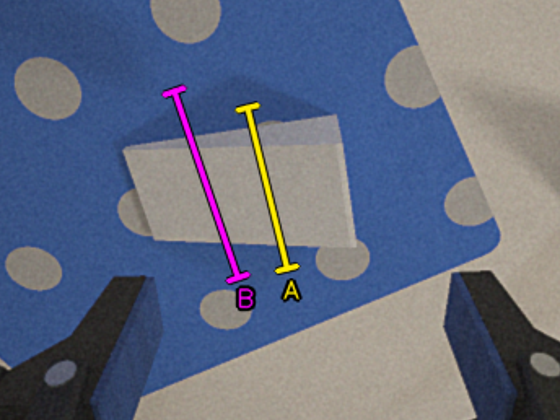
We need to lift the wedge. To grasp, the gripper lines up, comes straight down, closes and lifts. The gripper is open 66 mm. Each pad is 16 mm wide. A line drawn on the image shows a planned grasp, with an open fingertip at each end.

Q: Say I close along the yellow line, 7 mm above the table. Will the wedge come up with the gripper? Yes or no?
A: Yes
